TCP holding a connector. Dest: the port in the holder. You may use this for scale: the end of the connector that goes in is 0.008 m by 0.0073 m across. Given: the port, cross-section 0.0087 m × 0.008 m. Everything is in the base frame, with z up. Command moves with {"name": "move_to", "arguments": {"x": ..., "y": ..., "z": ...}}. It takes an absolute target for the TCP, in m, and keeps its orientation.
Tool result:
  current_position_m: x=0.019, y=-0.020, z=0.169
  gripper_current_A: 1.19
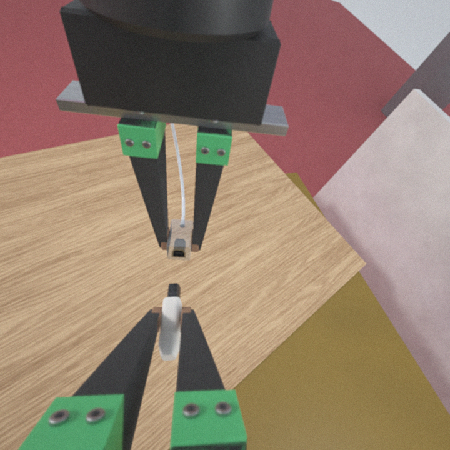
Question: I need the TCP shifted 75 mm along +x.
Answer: {"name": "move_to", "arguments": {"x": 0.094, "y": -0.020, "z": 0.169}}
